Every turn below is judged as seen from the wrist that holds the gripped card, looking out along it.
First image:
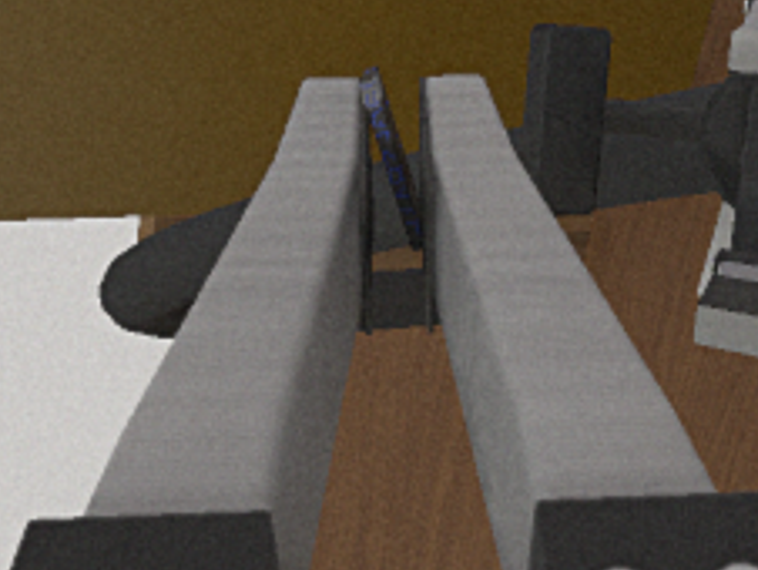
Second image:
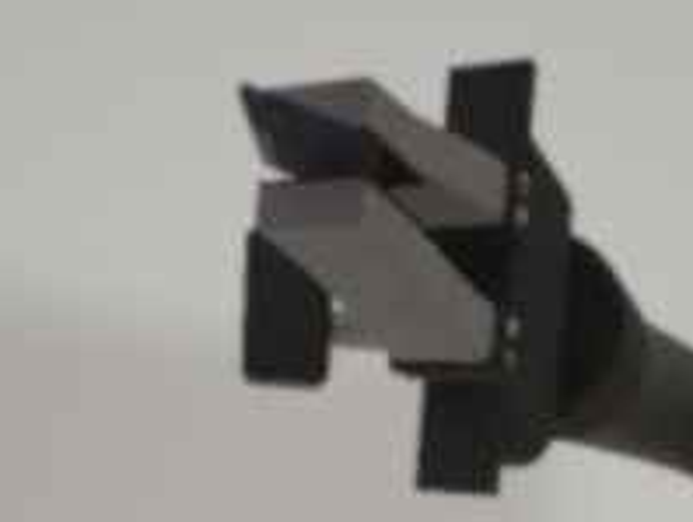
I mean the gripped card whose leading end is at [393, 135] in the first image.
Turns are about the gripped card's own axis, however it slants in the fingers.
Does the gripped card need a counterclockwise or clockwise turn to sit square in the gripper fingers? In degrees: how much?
16° clockwise
